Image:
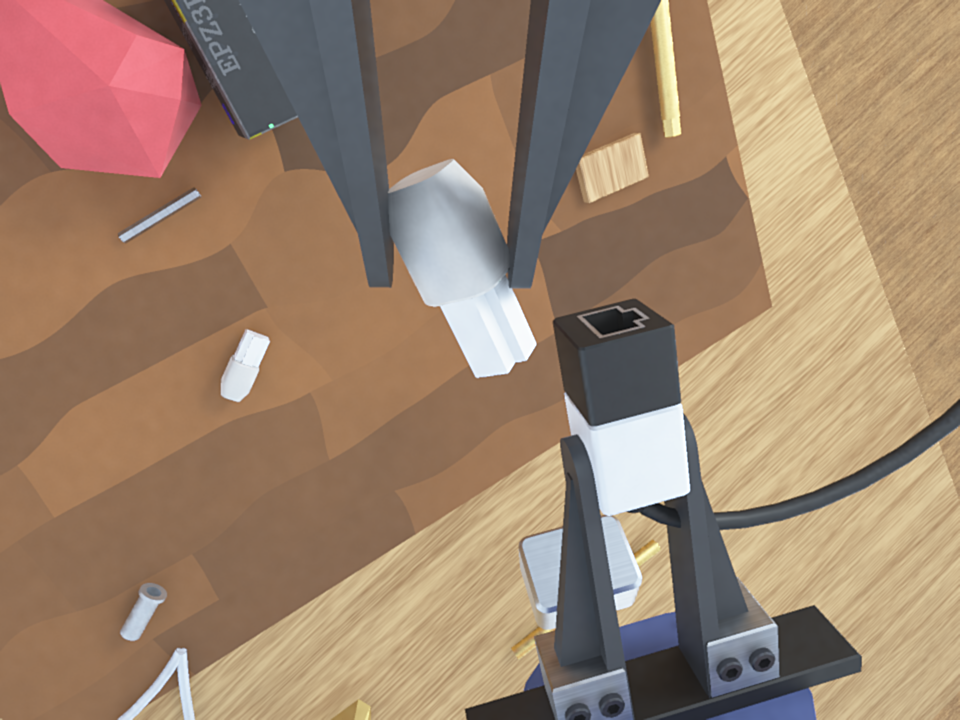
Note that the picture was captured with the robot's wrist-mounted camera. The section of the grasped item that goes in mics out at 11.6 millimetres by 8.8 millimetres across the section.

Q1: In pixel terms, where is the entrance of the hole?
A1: (609, 321)
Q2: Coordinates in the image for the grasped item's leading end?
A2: (504, 357)
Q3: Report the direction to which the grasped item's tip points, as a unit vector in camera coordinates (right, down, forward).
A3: [0.40, 0.82, 0.41]
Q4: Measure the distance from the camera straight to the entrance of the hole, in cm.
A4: 13.0 cm
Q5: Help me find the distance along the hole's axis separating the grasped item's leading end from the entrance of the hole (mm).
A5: 1.4 mm
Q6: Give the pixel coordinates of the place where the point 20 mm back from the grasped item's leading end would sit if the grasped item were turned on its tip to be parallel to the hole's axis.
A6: (482, 247)
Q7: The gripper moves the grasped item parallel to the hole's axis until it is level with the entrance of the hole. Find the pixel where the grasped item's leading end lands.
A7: (506, 364)
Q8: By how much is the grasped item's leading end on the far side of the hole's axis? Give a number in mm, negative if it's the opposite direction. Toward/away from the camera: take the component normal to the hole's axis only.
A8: -12.6
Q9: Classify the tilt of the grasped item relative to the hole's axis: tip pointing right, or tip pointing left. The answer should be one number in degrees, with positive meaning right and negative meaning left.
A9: 12
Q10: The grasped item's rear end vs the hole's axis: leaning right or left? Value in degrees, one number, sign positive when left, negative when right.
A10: 12
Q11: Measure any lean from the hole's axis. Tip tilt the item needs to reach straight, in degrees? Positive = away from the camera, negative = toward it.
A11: -4°
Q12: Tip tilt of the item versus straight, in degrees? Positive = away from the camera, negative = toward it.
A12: +4°
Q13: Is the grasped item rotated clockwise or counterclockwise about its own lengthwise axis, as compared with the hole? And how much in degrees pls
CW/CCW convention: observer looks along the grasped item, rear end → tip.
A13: clockwise, 37 degrees
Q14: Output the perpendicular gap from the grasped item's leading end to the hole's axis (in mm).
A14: 23.6 mm
